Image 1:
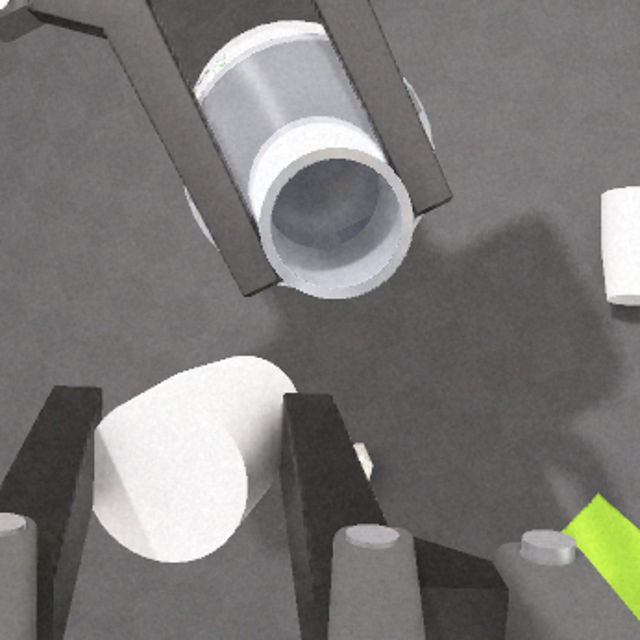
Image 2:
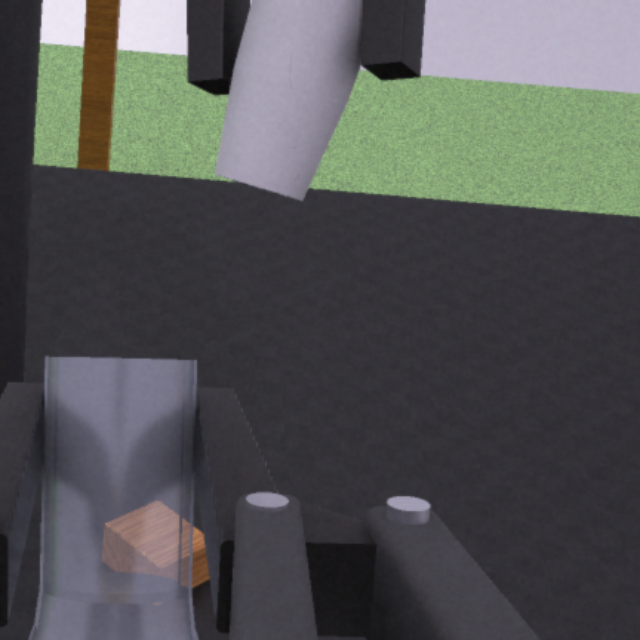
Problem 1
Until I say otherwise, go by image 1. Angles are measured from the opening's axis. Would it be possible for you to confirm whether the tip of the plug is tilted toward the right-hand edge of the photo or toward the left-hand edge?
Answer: It is tilted toward the right-hand edge.

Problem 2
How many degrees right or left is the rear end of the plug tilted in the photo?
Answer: 17.8° left.

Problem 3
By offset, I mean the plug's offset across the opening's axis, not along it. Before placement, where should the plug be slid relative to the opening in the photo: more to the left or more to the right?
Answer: It should be slid more to the right.

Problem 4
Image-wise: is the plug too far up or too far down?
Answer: Too far down

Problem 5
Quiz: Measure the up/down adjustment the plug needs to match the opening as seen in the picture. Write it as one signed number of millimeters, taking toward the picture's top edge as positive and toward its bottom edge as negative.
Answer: +20.1 mm

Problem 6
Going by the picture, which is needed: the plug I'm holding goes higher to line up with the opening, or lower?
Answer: higher
